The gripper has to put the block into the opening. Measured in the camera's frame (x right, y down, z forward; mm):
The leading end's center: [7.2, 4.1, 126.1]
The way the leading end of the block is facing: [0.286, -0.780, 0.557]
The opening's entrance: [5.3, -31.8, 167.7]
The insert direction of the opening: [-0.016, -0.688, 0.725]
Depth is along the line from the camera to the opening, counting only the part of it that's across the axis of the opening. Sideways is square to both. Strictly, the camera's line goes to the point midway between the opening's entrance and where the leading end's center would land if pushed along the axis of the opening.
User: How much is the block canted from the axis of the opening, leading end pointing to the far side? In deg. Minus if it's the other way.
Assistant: -9
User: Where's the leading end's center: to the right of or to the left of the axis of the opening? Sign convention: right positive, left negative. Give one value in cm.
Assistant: +0.12
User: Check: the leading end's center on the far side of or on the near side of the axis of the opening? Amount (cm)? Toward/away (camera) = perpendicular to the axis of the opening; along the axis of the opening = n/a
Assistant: 0.24 cm to the near side
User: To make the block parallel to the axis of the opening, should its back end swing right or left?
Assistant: right
